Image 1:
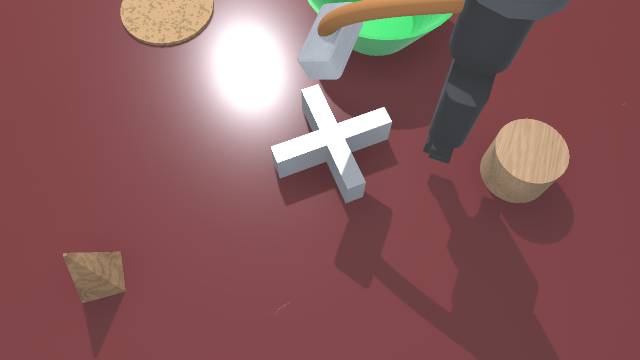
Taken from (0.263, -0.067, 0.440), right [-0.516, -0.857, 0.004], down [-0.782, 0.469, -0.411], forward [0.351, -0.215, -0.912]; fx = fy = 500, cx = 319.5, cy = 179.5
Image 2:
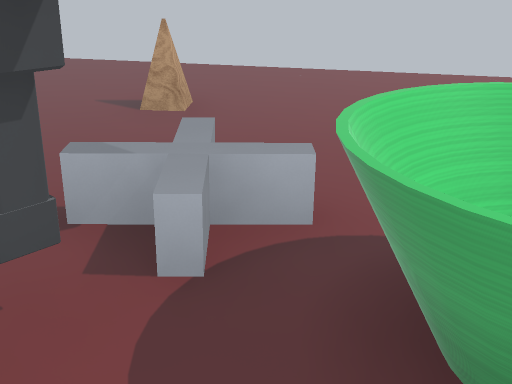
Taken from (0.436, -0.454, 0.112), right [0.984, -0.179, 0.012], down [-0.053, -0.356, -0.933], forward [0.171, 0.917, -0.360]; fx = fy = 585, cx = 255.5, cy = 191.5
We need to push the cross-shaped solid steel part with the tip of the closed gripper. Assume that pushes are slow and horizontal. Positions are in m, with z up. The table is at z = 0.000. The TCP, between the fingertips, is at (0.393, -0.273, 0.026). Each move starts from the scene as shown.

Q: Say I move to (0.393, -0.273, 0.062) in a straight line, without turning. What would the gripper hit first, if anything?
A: Nothing

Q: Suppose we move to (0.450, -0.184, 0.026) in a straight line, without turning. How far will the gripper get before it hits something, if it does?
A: About 0.069 m

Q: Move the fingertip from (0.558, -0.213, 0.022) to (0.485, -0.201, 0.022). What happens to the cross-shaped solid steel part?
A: It slides along with almost no turn.

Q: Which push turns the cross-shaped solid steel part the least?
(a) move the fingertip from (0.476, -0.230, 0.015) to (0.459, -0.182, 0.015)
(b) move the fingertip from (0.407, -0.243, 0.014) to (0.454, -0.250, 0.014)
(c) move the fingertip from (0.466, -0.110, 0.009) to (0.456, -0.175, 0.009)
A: (c)

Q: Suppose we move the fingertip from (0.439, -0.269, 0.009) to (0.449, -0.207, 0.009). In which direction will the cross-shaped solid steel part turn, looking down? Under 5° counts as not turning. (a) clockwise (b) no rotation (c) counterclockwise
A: b

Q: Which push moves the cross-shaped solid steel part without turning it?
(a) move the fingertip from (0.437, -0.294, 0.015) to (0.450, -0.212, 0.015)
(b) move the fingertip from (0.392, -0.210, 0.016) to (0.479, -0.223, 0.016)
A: (a)
